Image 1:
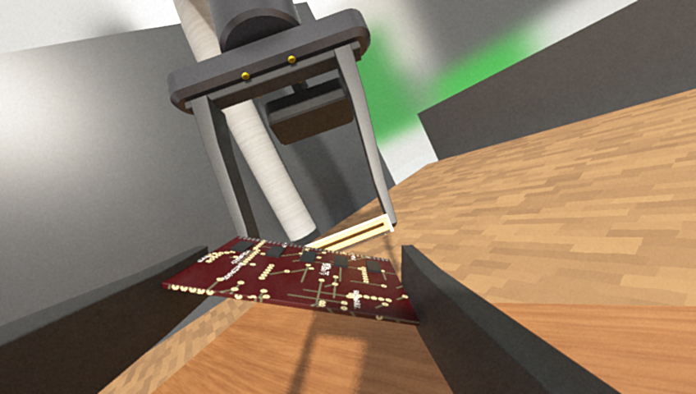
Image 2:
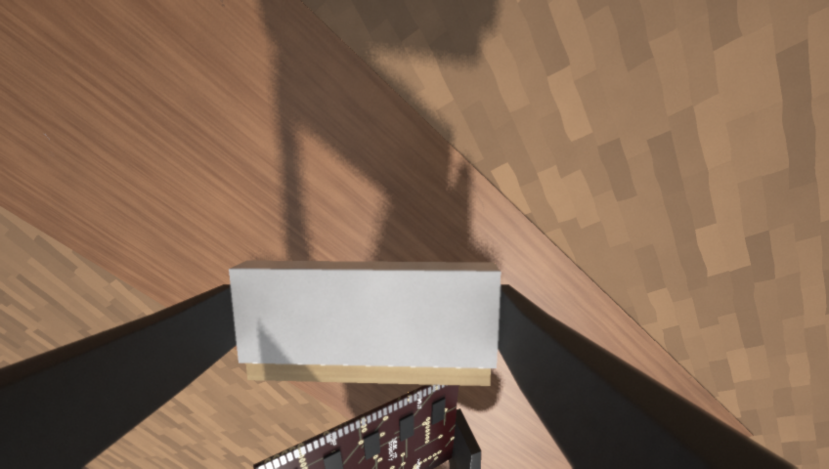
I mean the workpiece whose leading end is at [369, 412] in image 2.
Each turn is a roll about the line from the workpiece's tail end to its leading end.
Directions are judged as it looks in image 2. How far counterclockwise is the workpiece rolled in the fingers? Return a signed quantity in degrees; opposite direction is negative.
9.3
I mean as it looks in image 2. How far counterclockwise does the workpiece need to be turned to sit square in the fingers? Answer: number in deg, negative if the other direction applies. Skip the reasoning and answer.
-9.3
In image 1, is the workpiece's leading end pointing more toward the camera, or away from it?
Away
